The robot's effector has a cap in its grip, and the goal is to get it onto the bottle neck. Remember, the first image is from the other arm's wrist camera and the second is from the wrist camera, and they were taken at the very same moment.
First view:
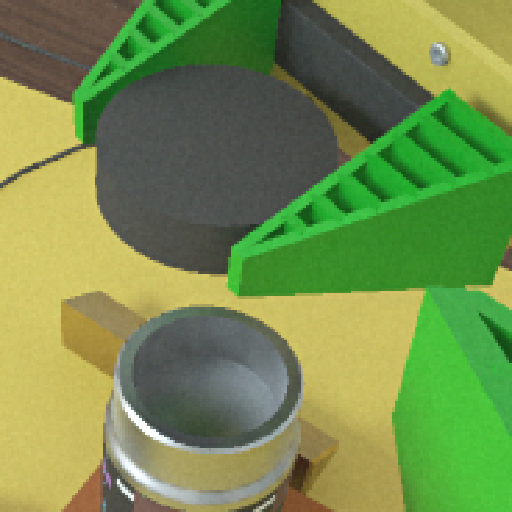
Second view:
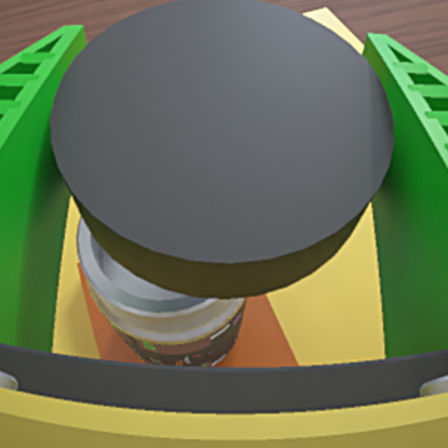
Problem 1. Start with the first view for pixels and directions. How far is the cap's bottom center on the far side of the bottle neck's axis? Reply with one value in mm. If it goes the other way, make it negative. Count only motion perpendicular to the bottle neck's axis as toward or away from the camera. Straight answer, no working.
+15.3

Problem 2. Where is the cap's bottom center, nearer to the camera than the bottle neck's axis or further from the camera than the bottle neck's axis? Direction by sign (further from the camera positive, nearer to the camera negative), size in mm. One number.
+15.3

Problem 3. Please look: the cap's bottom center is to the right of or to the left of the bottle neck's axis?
left

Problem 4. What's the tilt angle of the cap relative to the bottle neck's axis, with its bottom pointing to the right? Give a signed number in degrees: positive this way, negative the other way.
0

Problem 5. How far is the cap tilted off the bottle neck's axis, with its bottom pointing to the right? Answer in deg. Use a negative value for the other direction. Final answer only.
0

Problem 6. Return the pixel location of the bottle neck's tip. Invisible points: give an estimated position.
(209, 374)

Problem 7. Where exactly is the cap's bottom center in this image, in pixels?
(211, 191)

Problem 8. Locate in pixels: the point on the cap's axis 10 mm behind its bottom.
(215, 155)

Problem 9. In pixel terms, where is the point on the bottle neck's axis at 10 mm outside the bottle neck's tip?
(213, 347)

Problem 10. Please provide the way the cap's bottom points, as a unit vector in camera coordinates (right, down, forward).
[-0.05, 0.58, 0.81]

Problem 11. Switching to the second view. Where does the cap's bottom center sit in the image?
(221, 154)

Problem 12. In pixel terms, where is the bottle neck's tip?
(161, 231)

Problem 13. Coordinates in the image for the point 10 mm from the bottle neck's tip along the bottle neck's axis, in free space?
(157, 212)

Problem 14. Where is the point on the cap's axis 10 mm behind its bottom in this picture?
(222, 115)

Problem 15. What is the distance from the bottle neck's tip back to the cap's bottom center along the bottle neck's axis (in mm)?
44.4 mm

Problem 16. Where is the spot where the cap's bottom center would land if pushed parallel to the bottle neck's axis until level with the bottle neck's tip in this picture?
(217, 257)

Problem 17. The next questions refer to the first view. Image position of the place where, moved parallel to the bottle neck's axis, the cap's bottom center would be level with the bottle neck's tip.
(194, 324)

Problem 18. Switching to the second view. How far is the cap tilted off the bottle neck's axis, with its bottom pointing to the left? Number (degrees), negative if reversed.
0
